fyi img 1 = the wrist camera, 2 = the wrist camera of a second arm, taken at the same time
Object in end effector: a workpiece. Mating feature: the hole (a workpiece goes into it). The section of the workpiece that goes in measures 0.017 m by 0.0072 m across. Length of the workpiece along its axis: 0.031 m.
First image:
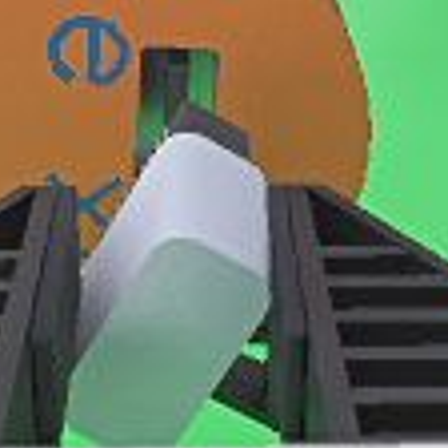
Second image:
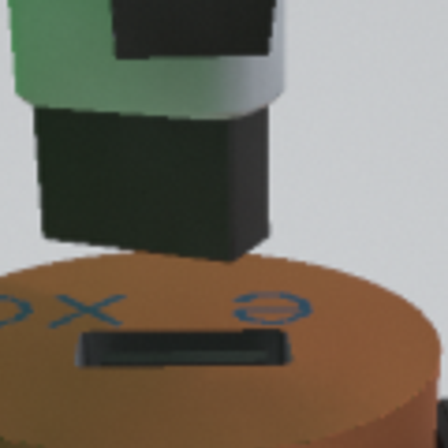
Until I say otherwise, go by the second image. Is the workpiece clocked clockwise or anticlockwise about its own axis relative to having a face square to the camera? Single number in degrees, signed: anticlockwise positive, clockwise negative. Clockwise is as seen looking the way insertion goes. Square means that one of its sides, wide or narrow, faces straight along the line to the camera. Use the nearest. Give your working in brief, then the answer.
Across its tip, its midline runs from (62, 228) to (253, 251)
Square to the camera, that would run from (47, 243) to (263, 235)
So it's rolled about 28° clockwise
Answer: -28
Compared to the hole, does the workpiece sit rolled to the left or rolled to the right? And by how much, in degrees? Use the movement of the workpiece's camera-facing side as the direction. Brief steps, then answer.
Across its tip, its midline runs from (62, 228) to (253, 251)
Matched to the hole, that would run from (47, 242) to (263, 236)
So it's rolled about 27° to the left
Answer: Left, 27 degrees
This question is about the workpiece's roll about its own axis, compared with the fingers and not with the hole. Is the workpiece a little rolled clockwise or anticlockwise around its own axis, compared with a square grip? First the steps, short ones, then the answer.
Across its tip, its midline runs from (62, 228) to (253, 251)
Square in the fingers, that would run from (46, 244) to (262, 233)
So it's rolled about 31° clockwise
Answer: Clockwise
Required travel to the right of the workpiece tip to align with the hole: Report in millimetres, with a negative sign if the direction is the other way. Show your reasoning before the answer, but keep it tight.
Tip at (155, 239), hole at (183, 347)
Gap along the axis ≈ 9.2 mm
Pushed straight in, it lands at (157, 348)
Its miss has a component of 25.8 px to the left
Scale that way ≈ 12.25 px/mm
Offset = 25.8 / 12.25 = 2.1 mm
Answer: 2.1
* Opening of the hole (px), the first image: (174, 133)
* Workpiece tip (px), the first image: (173, 188)
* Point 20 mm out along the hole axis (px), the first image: (173, 213)
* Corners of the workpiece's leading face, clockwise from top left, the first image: (185, 96), (252, 134), (161, 276), (96, 241)
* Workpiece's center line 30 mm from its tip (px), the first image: (162, 346)
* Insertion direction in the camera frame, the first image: [-0.03, -0.42, 0.91]
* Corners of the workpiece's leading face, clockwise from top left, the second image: (39, 240), (85, 216), (272, 238), (234, 264)
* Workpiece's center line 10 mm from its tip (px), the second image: (150, 111)
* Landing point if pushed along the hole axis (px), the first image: (173, 153)
